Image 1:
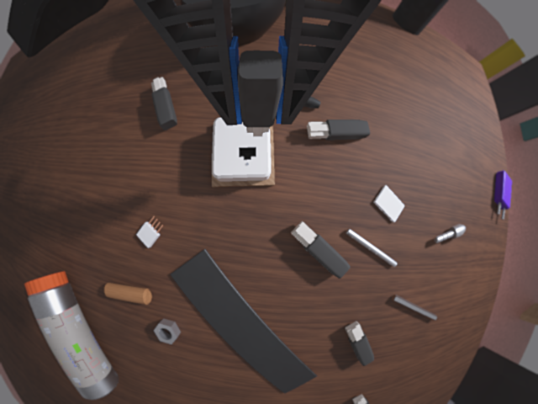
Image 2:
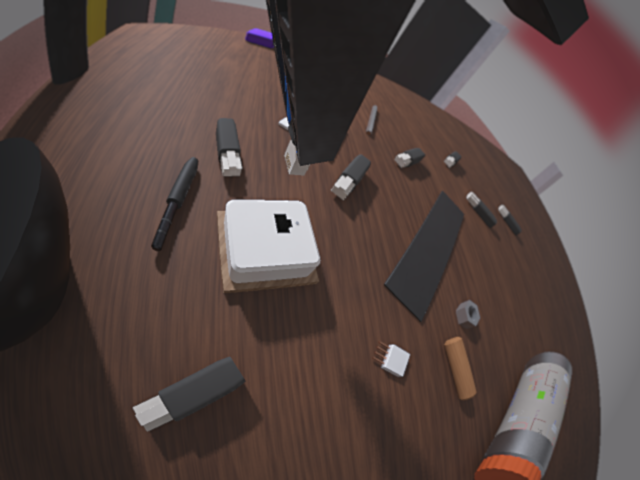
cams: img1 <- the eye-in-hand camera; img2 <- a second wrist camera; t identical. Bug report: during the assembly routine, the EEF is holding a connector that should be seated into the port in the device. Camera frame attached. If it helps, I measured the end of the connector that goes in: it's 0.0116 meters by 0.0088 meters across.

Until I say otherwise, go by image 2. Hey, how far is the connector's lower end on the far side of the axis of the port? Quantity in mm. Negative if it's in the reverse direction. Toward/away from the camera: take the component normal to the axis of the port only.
4.7
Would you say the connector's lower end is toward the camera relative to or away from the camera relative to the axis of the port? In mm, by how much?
Away, 4.7 mm
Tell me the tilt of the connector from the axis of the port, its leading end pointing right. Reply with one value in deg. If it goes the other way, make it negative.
1
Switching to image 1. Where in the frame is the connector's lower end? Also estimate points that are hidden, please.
(257, 127)
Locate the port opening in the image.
(247, 152)
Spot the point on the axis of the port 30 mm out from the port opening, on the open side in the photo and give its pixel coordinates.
(244, 136)
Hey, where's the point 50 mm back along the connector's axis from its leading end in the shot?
(260, 67)
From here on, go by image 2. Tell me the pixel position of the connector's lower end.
(293, 165)
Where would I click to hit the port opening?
(281, 223)
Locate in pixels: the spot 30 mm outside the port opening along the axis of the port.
(300, 185)
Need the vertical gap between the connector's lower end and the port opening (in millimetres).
34.7 mm
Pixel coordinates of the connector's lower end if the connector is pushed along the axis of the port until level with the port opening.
(273, 211)
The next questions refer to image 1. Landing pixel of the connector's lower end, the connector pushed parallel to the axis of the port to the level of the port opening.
(257, 147)
